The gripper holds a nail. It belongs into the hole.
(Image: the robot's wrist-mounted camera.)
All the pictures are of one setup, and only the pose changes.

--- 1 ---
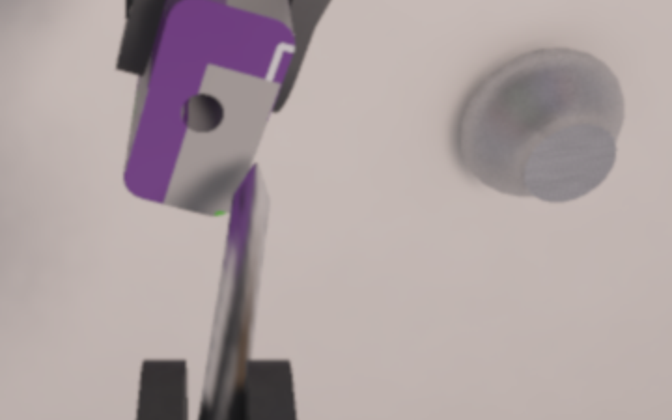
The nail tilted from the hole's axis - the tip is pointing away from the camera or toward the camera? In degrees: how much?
Toward, 10°
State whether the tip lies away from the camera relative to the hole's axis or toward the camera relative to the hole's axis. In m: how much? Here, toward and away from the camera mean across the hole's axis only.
Away, 0.0069 m
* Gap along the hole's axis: 0.0032 m

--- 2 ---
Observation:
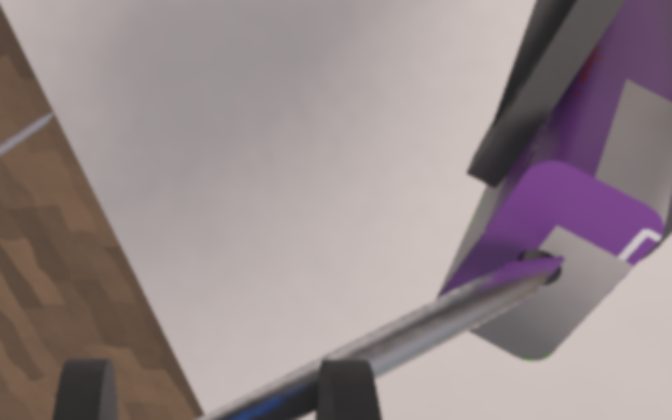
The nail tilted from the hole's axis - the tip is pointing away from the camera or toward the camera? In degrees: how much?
Toward, 2°
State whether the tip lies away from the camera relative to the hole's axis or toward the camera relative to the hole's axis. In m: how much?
Toward, 0.0030 m
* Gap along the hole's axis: 0.0004 m

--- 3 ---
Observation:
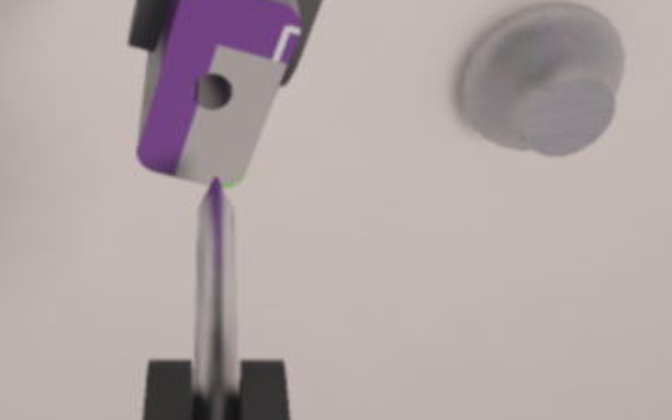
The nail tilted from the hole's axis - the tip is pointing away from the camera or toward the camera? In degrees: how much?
Toward, 3°
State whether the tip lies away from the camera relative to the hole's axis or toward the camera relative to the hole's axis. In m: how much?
Away, 0.0081 m
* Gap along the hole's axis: 0.0117 m

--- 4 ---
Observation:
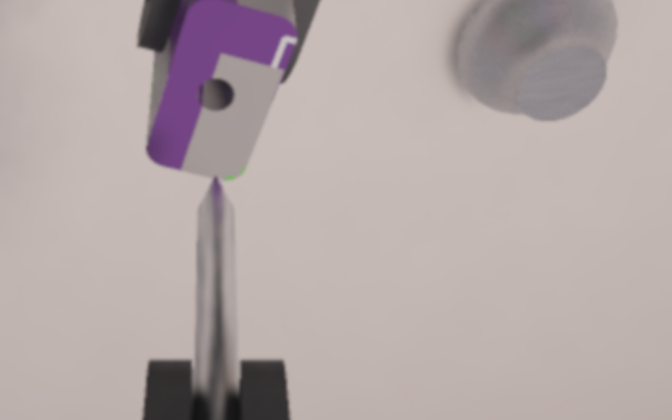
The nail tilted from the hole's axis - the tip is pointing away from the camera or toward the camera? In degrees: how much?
0°
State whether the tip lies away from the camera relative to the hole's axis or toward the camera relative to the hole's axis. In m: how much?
0.0000 m
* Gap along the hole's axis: 0.0235 m

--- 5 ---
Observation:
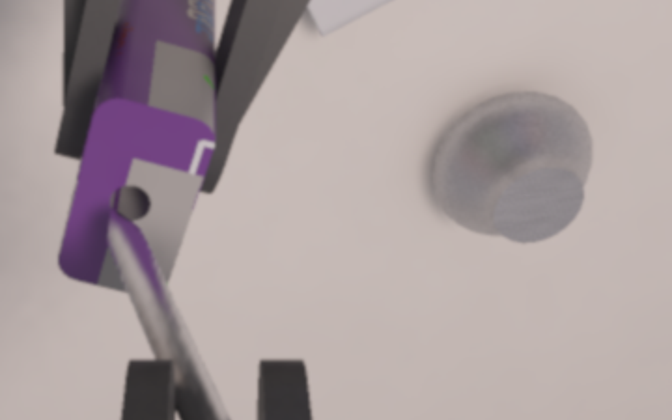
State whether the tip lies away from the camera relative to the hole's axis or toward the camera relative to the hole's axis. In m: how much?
Away, 0.0005 m
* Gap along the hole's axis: 0.0021 m
